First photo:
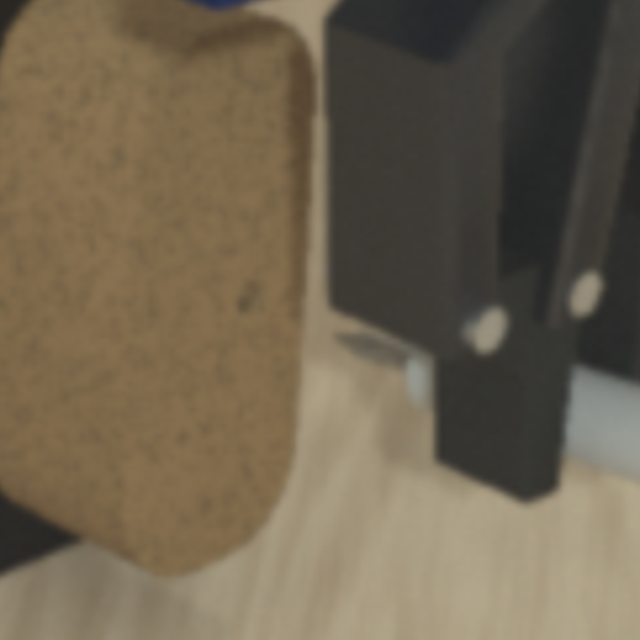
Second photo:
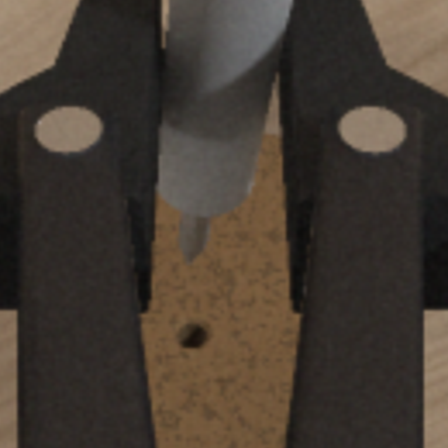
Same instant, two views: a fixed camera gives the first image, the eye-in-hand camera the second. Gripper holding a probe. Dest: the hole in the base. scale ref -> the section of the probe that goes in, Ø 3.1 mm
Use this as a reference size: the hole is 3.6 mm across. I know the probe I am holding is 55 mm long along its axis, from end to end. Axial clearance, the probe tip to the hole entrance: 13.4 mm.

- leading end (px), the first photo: [334, 335]
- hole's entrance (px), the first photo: [250, 299]
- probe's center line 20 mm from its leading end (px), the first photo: [456, 375]
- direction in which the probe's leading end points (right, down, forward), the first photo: [-0.59, -0.17, 0.79]
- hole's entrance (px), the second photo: [191, 332]
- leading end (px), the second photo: [189, 263]
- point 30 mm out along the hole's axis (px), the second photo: [186, 159]
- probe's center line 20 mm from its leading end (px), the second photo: [205, 157]
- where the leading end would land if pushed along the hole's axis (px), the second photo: [191, 332]
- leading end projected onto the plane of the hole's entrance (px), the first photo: [251, 299]
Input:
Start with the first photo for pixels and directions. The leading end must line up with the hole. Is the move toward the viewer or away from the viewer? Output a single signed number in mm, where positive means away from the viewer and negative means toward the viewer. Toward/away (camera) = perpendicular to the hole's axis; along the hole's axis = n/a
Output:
0.0
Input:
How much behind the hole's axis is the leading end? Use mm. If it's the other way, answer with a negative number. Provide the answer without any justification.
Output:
0.0
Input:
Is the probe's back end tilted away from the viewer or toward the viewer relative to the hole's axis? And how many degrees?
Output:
toward, 8.9°
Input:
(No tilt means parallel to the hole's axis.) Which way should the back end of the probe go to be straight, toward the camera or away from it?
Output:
Away from the camera, by 8.9°.
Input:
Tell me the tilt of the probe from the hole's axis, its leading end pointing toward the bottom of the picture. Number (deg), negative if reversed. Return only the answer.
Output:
4.0
